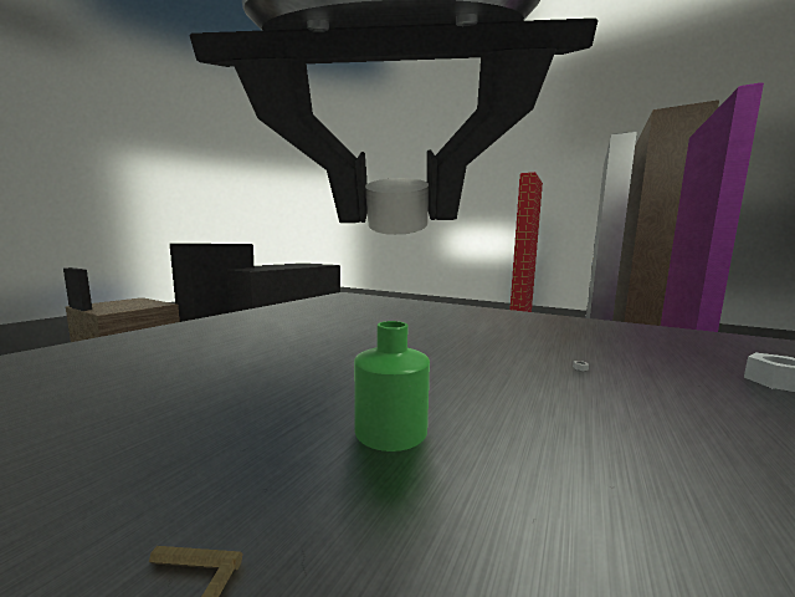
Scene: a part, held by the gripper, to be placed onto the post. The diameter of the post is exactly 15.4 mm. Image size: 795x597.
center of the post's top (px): [392, 324]
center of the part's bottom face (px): [398, 224]
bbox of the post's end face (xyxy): [377, 320, 407, 328]
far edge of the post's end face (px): [392, 320]
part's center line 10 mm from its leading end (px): [397, 195]
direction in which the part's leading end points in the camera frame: [0.03, 0.85, 0.53]
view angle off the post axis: 76°
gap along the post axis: 46.4 mm
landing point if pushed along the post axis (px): [396, 348]

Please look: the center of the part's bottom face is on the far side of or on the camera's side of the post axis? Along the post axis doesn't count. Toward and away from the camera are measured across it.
camera's side

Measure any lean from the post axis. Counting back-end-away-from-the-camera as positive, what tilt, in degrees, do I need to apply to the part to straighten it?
22 degrees
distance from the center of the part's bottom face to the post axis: 38.3 mm
